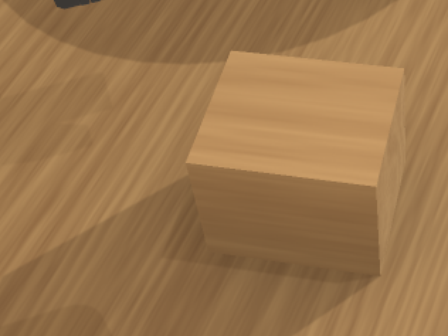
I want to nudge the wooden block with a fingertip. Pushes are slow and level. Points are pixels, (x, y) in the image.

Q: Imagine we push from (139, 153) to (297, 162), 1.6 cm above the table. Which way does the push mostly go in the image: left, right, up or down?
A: right

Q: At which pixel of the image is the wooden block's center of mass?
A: (304, 161)

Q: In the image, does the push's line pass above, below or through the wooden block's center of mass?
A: Through it

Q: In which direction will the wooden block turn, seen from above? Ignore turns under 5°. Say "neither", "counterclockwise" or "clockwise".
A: neither
